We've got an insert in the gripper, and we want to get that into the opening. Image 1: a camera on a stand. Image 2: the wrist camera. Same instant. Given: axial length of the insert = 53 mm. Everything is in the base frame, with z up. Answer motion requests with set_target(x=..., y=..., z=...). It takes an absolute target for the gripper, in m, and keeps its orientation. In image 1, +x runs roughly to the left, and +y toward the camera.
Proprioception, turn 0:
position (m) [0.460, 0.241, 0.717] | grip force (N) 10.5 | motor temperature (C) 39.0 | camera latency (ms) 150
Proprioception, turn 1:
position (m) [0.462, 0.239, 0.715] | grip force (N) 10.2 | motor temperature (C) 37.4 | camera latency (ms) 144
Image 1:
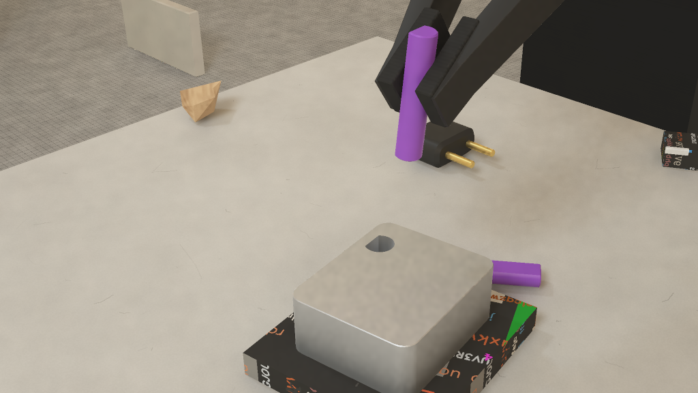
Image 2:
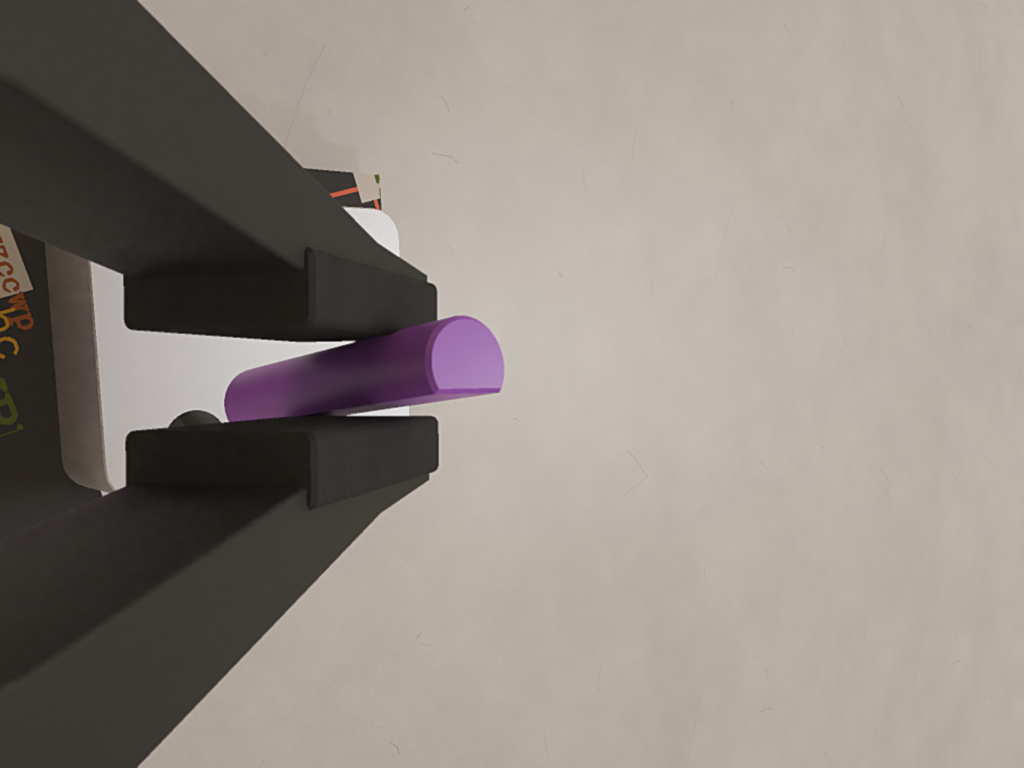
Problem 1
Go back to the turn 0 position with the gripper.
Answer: set_target(x=0.460, y=0.241, z=0.717)

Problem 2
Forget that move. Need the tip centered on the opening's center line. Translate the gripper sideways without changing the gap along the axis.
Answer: set_target(x=0.473, y=0.238, z=0.715)
